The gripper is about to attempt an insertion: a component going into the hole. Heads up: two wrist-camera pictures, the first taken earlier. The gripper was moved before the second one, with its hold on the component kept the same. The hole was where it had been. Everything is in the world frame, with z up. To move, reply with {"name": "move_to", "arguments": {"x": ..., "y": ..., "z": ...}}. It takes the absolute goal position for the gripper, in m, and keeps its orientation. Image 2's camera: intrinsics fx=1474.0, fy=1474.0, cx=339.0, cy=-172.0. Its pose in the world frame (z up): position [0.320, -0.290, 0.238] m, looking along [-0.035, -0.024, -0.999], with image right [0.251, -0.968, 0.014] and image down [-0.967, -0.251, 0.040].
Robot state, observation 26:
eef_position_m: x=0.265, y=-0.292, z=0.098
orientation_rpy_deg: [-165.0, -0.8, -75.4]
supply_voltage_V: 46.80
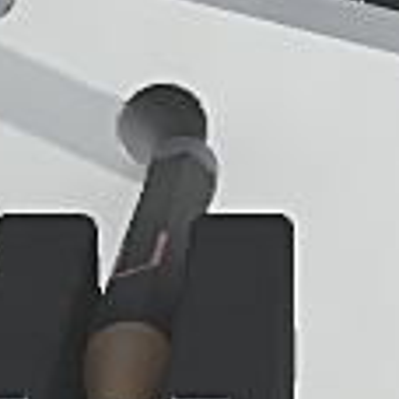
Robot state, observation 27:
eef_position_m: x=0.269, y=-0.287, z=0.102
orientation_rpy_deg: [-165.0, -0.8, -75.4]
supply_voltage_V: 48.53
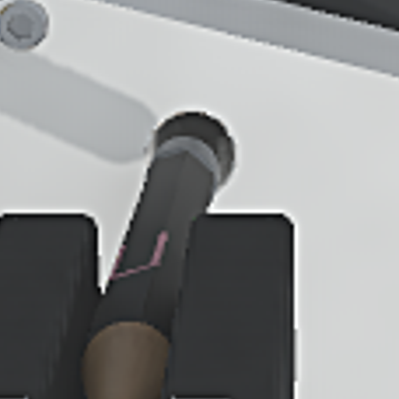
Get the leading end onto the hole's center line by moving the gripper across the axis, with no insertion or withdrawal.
{"name": "move_to", "arguments": {"x": 0.270, "y": -0.287, "z": 0.102}}
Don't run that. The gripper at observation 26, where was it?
x=0.265, y=-0.292, z=0.098
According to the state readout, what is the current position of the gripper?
x=0.269, y=-0.287, z=0.102
